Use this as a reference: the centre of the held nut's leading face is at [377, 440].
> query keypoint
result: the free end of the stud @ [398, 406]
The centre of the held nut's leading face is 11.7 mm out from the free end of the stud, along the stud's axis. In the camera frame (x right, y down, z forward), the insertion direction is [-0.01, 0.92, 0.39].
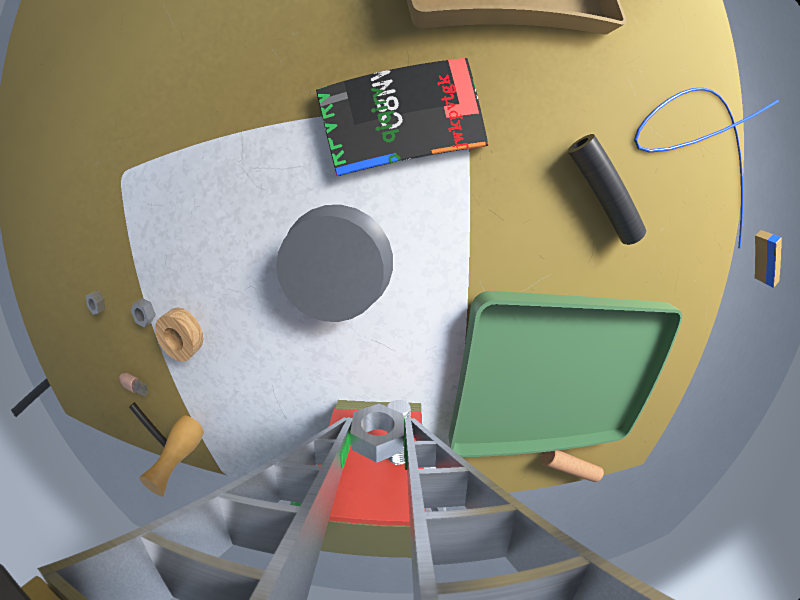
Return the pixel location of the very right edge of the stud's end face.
[410, 406]

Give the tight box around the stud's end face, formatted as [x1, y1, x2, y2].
[387, 399, 410, 414]

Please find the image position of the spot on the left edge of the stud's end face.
[387, 406]

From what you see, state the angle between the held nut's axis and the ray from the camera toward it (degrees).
40°

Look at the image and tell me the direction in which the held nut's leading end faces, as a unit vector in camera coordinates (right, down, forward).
[-0.04, 0.91, 0.41]

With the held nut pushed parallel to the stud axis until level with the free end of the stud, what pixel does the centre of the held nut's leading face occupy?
[378, 458]

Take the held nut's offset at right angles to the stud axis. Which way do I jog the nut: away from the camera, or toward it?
away

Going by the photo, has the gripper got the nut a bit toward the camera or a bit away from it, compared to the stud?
A bit toward the camera, 33.4 mm.

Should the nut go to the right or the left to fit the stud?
It should go to the right.

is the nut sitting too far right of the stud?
no
